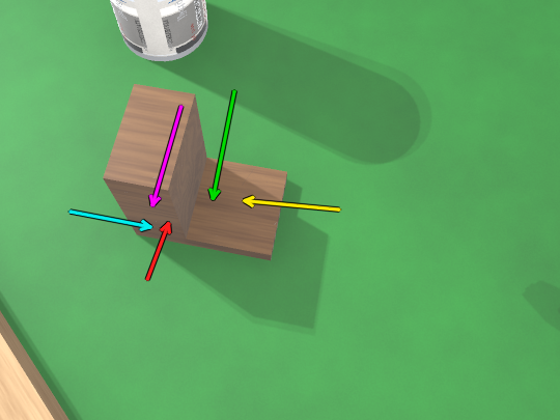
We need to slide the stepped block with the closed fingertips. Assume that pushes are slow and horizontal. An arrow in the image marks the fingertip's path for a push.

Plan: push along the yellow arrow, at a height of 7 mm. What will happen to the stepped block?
It slides along with almost no turn.
